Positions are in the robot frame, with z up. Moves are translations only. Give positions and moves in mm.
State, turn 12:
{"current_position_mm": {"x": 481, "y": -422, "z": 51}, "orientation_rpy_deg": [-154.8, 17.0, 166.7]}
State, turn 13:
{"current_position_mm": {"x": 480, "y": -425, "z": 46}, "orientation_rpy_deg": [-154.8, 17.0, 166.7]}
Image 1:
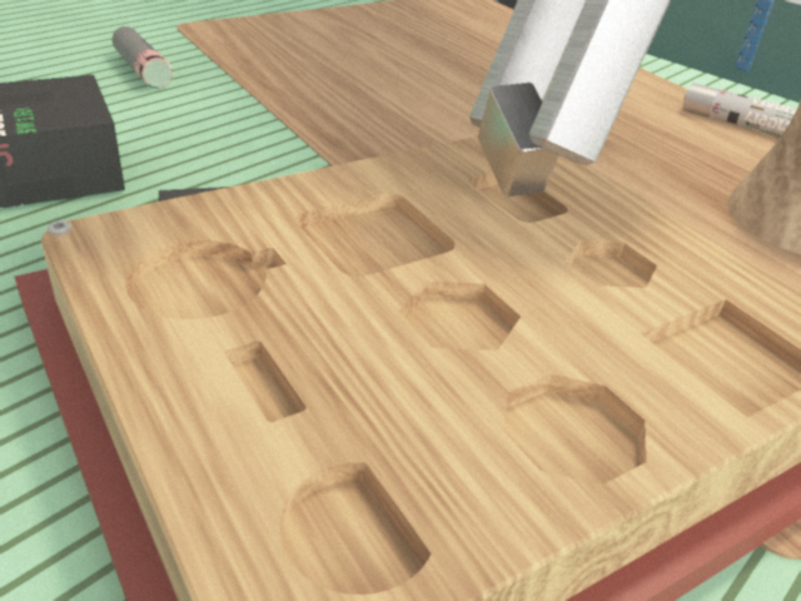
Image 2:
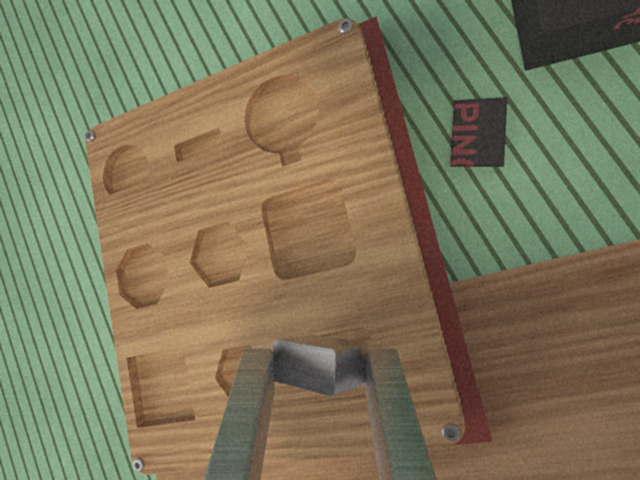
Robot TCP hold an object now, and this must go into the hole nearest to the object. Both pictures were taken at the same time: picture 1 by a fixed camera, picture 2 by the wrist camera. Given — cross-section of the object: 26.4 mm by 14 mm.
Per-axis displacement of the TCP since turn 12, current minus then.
{"x": -1, "y": -3, "z": -5}

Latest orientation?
[-154.8, 17.0, 166.7]

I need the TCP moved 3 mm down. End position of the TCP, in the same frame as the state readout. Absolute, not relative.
{"x": 480, "y": -425, "z": 43}
